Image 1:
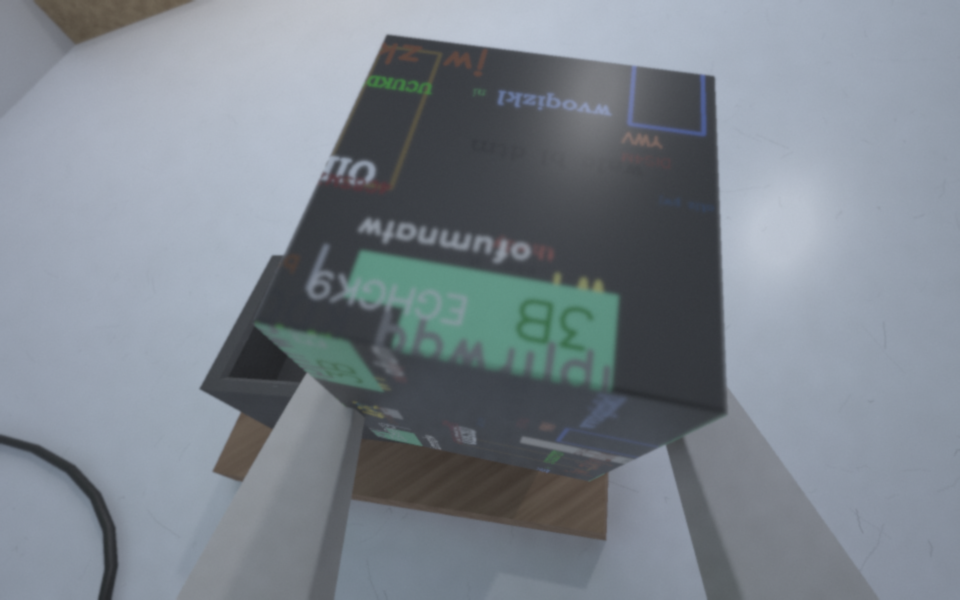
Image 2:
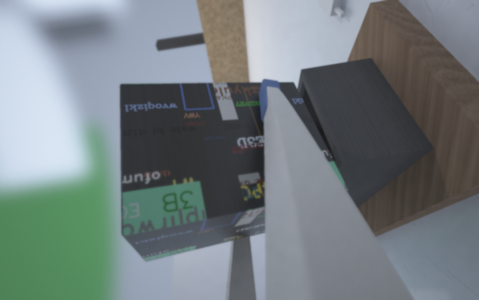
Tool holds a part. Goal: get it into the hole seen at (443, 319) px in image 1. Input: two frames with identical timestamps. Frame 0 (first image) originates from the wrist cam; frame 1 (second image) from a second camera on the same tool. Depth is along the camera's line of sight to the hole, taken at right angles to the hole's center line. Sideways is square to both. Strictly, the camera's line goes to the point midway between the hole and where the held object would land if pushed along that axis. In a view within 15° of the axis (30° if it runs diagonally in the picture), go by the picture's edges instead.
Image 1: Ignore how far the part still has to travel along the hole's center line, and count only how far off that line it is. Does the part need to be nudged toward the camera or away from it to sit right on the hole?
Away from it
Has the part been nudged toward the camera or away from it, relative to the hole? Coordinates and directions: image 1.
Toward it
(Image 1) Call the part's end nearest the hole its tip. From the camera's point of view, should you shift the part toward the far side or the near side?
The far side
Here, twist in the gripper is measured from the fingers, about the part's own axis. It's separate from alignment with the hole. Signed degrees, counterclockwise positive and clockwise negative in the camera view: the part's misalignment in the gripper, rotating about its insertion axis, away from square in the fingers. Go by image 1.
-12°
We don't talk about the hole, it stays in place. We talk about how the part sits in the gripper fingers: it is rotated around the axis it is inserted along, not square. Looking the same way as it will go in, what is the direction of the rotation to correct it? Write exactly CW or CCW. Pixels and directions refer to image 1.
CCW
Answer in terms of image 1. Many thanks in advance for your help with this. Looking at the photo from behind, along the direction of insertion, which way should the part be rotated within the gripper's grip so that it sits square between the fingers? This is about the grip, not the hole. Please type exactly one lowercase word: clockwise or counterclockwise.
counterclockwise
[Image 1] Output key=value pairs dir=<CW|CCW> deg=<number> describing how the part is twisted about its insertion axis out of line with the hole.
dir=CW deg=2
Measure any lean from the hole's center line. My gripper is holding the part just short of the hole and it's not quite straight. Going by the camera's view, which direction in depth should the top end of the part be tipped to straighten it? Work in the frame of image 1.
Away from the camera
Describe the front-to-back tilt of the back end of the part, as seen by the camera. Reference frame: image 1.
Leaning toward the camera
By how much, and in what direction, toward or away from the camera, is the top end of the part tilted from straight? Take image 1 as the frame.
15° toward the camera
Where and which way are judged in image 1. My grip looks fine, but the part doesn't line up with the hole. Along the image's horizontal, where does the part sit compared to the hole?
To the right of it.
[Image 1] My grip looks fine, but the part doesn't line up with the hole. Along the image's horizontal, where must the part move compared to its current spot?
To the left of it.
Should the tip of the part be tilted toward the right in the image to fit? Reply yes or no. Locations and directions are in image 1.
yes
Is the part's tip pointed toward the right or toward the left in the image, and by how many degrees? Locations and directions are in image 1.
Toward the left, 9°
